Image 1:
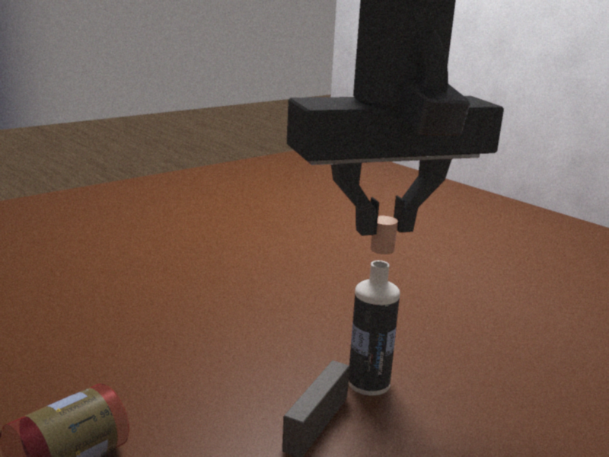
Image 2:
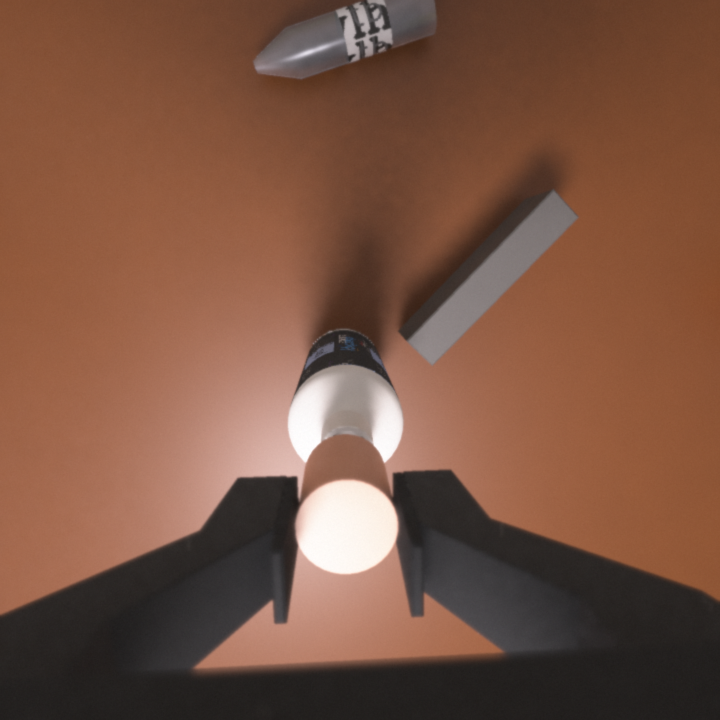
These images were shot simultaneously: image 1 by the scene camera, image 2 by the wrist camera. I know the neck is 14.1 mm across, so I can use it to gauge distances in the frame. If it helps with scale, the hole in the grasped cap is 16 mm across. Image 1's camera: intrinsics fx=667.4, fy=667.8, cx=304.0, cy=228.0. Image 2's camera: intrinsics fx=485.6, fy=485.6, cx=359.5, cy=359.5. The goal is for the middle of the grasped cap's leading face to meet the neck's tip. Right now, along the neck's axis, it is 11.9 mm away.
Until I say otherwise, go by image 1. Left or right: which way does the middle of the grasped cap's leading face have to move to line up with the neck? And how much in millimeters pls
1 mm left

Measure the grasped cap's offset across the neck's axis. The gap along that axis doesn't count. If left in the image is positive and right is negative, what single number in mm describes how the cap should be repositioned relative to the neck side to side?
+1 mm

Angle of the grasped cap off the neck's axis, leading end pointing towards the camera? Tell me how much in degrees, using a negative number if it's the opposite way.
0

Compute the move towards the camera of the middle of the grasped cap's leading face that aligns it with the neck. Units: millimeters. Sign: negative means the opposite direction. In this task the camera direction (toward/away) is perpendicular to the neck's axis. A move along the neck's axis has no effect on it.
0

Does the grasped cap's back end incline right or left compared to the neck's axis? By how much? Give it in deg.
0°

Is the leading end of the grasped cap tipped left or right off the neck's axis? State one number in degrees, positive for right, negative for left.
0

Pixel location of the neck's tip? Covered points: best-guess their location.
(380, 264)

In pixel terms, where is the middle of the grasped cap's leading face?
(382, 249)

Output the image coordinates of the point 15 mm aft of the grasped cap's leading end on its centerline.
(384, 231)

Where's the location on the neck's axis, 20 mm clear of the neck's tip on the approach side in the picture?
(382, 240)

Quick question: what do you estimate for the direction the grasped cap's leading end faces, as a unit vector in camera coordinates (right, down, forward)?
[-0.05, 0.93, 0.36]

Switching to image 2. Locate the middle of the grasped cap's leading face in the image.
(345, 471)

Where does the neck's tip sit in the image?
(347, 452)

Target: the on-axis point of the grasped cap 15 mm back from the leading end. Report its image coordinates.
(346, 503)

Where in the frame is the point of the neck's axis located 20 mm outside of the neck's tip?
(348, 488)

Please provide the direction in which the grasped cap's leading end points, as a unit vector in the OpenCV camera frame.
[-0.04, -0.19, 0.98]

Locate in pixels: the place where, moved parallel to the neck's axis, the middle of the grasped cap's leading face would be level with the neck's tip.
(344, 452)

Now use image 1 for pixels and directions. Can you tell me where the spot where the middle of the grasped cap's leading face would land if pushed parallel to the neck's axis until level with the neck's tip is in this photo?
(381, 264)
